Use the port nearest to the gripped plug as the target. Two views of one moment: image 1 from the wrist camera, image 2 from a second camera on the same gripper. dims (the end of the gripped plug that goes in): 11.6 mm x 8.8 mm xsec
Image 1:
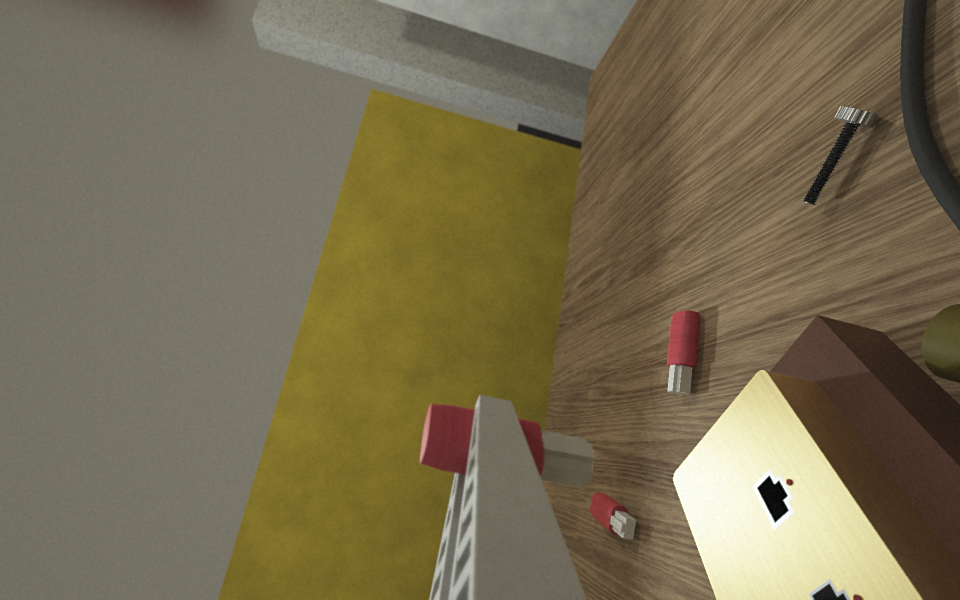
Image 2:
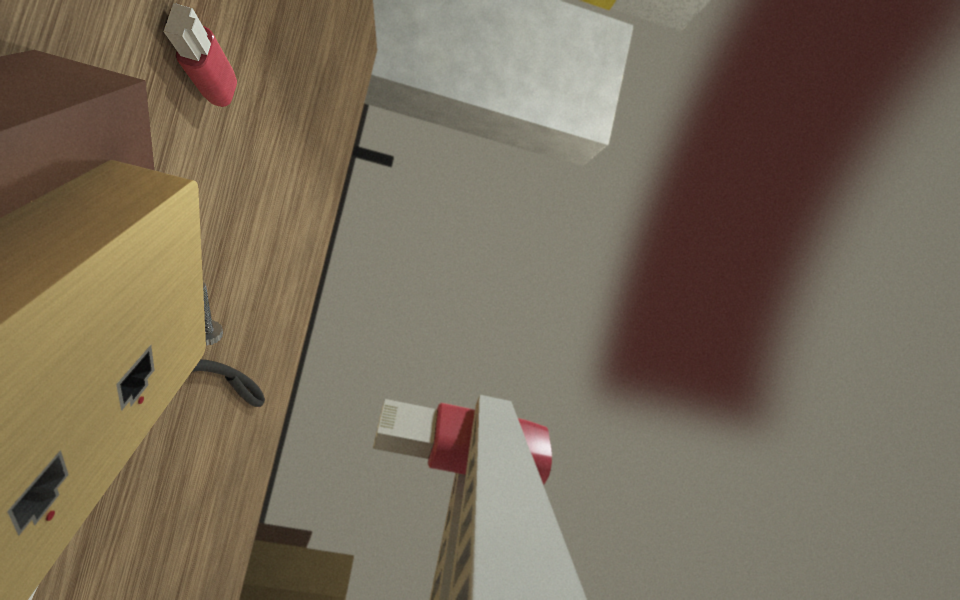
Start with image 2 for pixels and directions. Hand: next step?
It's lined up and straight, so push it straight in.
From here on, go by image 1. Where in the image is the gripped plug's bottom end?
[586, 462]
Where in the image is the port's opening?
[772, 498]
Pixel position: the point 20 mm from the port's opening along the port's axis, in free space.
[713, 487]
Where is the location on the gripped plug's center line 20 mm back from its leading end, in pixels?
[519, 450]
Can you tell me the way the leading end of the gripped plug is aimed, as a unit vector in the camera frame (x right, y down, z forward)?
[0.96, 0.23, 0.15]
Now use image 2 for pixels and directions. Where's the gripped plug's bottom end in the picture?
[378, 423]
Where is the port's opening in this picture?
[136, 376]
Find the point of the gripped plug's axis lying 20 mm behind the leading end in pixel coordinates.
[451, 437]
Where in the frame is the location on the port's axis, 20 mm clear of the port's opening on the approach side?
[220, 393]
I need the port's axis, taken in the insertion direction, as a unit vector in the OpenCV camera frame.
[-0.96, -0.23, -0.15]
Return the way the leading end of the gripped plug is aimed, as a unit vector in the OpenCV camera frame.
[-0.96, -0.23, -0.14]
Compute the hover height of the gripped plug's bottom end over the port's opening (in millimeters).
60.4
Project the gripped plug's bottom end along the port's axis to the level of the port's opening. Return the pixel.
[136, 376]
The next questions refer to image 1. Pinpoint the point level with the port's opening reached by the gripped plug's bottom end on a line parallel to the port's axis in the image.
[771, 498]
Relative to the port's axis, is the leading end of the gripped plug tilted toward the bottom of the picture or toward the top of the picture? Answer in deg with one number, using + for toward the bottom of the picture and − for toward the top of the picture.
0
